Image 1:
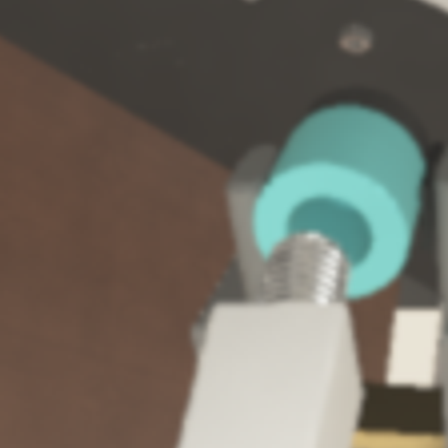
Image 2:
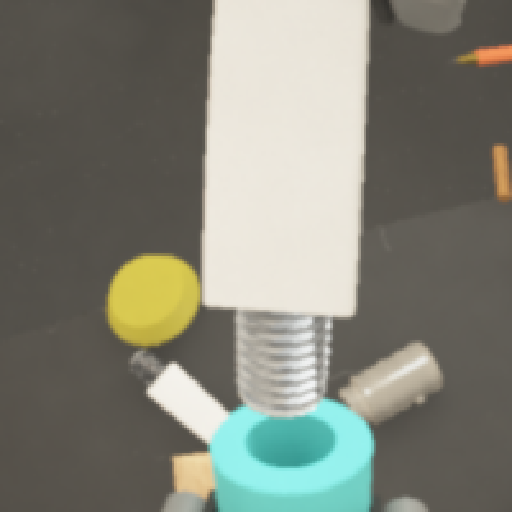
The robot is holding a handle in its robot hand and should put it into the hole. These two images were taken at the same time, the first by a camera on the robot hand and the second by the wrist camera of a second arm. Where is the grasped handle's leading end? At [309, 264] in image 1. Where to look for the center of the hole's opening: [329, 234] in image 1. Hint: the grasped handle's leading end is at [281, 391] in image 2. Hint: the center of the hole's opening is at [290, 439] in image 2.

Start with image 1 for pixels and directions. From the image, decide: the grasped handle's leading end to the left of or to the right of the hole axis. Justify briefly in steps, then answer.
Tip at [309, 264], hole at [329, 234]
Gap along the axis ≈ 10.5 mm
Pushed straight in, it lands at [322, 233]
Its miss has a component of 6.7 px left
Scale that way ≈ 5.18 px/mm
Offset = 6.7 / 5.18 = 1.3 mm
Answer: left
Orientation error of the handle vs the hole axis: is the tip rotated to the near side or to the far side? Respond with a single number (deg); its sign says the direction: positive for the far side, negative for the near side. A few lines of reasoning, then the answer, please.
If it were straight, the handle would be seen about 38° from end-on
It's seen about 41° from end-on
Its back end leans 41 - 38 = 3° to the far side, so its tip points to the near side
Answer: -3
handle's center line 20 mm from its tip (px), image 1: [292, 340]
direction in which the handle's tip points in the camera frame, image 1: [0.15, -0.62, 0.77]
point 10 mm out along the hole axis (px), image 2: [288, 394]
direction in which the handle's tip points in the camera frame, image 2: [-0.06, 0.84, 0.54]
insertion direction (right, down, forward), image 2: [0.01, 0.89, 0.46]
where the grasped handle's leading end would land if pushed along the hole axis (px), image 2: [283, 438]
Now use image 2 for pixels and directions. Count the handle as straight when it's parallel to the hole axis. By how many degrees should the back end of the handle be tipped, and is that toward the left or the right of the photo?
4°, toward the left.
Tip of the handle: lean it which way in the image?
Right
